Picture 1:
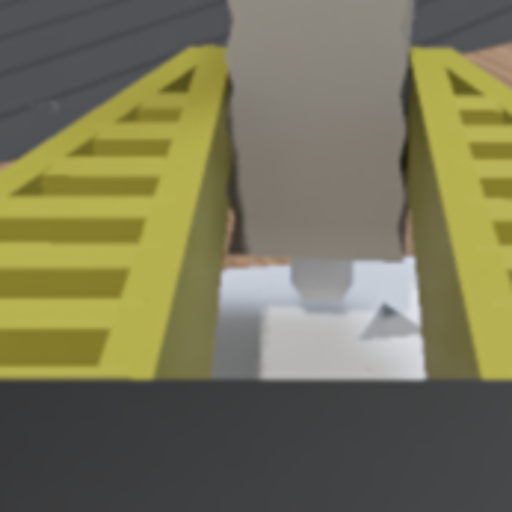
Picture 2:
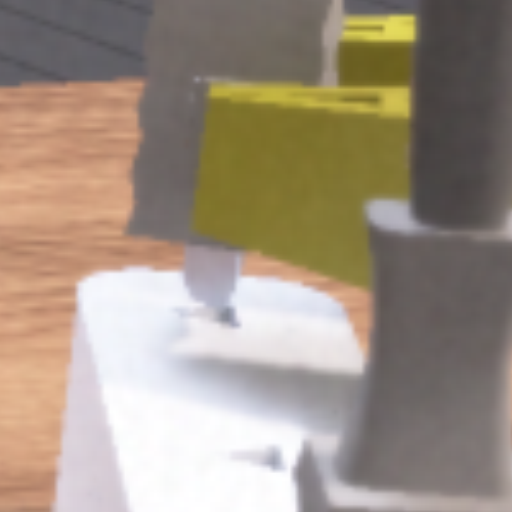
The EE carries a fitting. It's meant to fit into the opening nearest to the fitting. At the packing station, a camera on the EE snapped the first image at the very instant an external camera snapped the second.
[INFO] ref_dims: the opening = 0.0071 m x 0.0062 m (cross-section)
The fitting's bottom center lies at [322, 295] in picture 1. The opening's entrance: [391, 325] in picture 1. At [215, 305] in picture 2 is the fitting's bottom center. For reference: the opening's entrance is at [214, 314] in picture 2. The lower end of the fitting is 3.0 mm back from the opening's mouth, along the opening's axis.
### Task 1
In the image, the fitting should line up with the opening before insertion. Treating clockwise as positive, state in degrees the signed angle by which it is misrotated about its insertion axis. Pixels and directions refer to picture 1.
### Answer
+14°
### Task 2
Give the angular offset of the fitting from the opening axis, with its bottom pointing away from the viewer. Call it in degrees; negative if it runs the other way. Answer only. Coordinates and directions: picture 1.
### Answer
-1
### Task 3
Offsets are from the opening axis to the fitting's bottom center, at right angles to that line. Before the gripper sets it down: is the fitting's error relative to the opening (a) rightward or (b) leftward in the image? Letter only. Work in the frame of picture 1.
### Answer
b
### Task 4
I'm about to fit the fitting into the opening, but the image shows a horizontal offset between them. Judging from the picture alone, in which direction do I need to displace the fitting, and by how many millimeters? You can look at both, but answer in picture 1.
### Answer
Right, 6.4 mm.
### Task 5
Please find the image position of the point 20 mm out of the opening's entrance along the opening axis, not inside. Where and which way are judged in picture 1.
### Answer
[395, 120]
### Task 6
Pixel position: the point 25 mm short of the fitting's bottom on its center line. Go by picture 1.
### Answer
[325, 33]
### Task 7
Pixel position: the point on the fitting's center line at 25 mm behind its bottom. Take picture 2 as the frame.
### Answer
[244, 38]
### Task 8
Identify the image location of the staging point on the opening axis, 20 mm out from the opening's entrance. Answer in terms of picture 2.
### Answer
[239, 105]
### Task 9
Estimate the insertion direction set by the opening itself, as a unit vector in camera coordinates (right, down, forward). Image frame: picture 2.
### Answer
[-0.06, 0.94, 0.33]
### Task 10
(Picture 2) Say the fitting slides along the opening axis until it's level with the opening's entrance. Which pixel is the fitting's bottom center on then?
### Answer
[212, 336]
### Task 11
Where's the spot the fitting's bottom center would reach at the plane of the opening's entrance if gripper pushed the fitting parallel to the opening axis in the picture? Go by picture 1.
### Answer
[322, 325]
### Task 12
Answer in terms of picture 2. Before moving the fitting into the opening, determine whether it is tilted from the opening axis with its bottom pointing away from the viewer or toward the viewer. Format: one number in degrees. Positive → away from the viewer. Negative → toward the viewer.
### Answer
0
